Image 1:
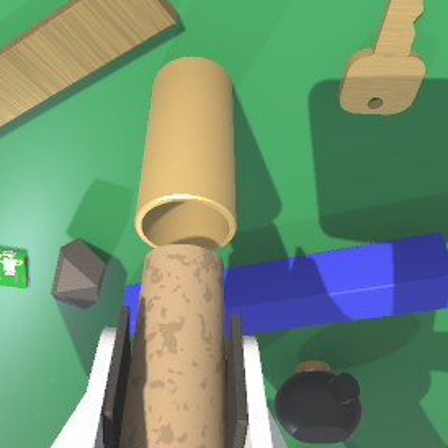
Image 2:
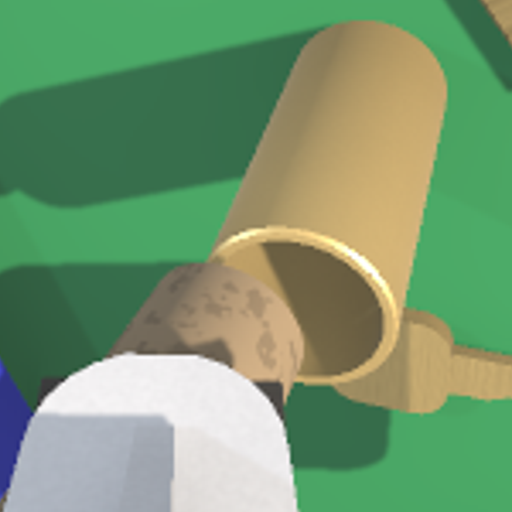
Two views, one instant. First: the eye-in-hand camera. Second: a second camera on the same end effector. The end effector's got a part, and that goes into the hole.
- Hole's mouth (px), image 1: (185, 228)
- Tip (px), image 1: (183, 263)
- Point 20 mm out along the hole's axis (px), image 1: (180, 316)
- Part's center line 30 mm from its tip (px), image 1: (174, 416)
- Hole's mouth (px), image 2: (295, 311)
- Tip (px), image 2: (226, 328)
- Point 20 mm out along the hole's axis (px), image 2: (247, 458)
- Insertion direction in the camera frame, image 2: [0.32, -0.48, 0.82]
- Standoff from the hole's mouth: 0.44 cm
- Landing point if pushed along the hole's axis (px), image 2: (237, 300)
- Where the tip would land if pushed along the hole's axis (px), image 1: (184, 245)

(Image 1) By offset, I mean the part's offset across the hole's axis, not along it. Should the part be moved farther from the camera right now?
No

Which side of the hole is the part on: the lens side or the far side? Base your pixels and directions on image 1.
the far side

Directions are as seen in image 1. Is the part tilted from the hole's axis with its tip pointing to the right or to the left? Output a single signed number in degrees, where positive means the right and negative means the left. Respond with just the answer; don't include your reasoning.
0

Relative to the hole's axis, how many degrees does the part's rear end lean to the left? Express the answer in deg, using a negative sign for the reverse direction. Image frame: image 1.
0

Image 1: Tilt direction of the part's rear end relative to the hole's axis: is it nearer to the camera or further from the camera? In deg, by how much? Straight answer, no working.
Further, 6 deg

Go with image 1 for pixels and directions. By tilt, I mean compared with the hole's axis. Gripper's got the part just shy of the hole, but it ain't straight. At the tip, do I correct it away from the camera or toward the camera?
Away

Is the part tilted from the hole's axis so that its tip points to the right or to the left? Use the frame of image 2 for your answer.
Right

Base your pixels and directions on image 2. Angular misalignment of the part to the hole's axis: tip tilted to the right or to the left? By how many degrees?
Right, 6 deg

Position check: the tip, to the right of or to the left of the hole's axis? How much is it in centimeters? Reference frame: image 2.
Left, 0.61 cm
